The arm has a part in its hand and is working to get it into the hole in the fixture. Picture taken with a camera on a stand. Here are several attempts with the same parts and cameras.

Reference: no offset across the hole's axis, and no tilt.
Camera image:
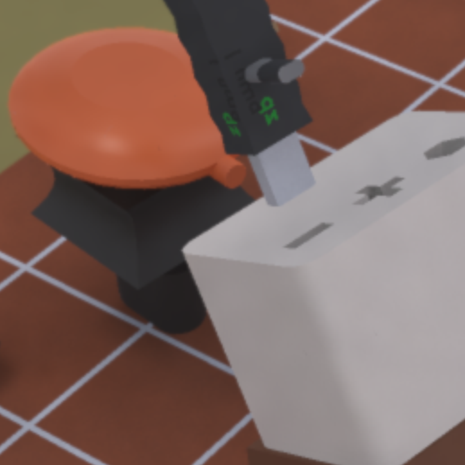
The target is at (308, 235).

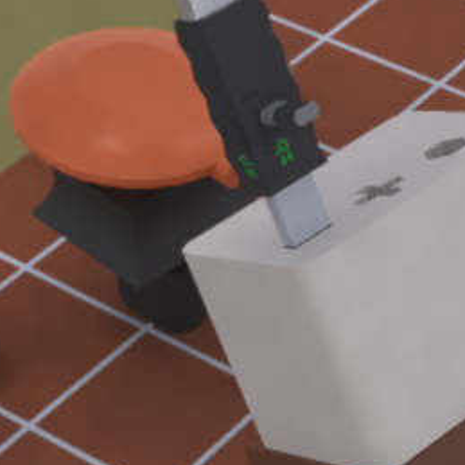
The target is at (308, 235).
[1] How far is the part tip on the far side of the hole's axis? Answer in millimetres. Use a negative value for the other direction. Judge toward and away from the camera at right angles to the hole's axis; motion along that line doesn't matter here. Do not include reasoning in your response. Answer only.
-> 0
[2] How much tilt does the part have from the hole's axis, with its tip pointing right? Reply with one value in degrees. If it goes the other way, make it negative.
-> 0
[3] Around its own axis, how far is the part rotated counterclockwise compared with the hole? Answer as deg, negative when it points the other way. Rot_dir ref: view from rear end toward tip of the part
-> 0
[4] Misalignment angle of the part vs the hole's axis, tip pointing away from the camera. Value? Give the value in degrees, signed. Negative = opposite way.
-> 0
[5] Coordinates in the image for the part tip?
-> (308, 235)
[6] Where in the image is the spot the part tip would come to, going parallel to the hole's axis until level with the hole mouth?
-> (308, 235)

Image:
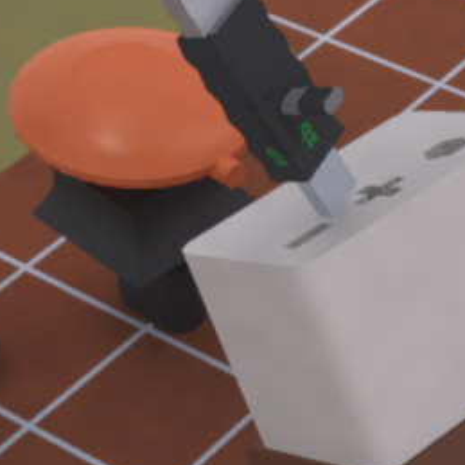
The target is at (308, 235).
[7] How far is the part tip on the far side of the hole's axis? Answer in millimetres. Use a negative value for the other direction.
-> +5
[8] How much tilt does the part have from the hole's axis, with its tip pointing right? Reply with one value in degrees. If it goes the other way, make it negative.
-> +11
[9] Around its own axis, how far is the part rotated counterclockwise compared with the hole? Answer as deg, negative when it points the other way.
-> +10
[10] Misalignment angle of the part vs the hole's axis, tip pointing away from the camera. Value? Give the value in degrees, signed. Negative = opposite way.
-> +14
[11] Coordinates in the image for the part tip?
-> (339, 200)
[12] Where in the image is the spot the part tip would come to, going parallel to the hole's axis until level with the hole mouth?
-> (343, 212)

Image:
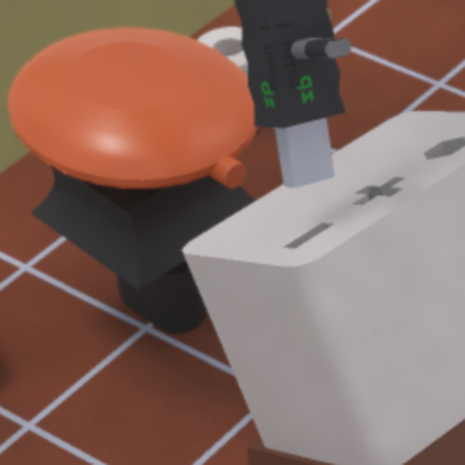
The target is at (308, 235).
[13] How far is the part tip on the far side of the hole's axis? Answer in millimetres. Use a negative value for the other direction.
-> +4
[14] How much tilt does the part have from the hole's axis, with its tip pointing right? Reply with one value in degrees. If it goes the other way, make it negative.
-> -13
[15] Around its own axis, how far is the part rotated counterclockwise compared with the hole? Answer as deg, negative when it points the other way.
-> 0
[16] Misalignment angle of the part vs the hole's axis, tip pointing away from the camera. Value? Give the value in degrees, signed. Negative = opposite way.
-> -7
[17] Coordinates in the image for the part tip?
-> (309, 182)
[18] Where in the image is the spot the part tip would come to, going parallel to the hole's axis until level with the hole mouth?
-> (325, 221)

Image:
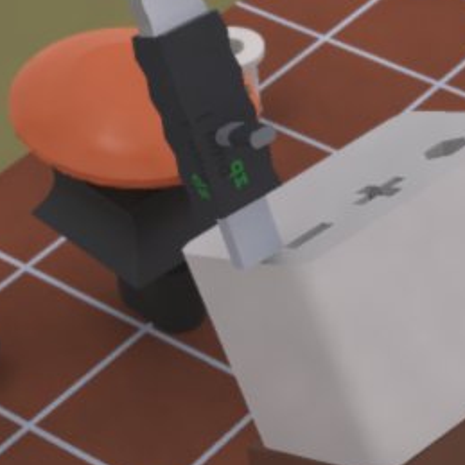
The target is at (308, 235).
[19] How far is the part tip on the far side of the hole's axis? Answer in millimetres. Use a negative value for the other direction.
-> -5
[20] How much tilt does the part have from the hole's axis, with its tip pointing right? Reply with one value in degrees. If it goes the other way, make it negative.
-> -2
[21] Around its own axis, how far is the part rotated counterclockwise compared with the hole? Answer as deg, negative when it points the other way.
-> +1
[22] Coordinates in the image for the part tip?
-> (259, 258)
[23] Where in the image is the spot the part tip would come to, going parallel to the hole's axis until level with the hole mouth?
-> (261, 264)

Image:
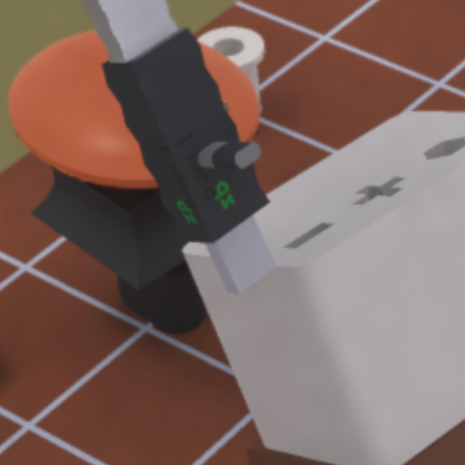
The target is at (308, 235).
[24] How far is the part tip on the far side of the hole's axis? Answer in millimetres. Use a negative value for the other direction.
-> -16
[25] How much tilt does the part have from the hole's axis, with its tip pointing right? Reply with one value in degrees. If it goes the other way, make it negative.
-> +2
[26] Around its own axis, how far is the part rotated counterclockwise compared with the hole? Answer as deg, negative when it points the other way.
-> +3
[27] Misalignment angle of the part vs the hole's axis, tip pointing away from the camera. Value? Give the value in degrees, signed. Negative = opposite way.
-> +1
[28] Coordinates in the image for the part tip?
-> (252, 279)
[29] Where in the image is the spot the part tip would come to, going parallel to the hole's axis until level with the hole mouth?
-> (257, 292)

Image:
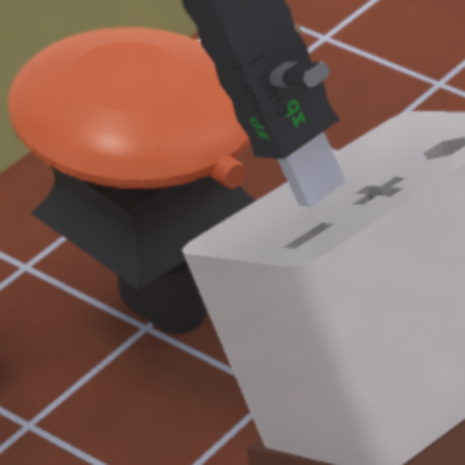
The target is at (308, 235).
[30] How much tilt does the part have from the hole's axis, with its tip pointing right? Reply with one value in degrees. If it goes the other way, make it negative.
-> +3
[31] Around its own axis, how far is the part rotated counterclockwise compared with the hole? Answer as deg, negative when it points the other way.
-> 0
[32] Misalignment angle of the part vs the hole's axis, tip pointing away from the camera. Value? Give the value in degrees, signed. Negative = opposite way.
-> +2
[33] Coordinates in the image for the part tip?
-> (323, 194)
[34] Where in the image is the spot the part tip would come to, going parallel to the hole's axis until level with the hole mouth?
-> (335, 226)

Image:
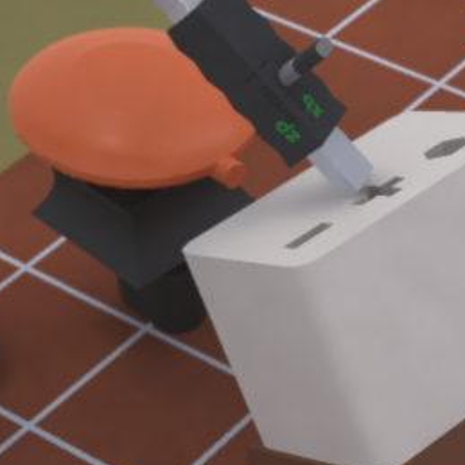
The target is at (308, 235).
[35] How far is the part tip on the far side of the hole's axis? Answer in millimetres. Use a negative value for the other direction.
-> +13
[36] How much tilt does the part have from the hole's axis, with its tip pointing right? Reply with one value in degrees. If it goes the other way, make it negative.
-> +21
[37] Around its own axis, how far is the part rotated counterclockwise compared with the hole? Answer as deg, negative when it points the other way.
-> +26
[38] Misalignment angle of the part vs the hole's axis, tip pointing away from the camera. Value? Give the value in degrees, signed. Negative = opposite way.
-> -6
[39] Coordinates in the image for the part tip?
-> (360, 183)
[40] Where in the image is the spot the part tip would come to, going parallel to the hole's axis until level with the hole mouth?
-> (362, 189)
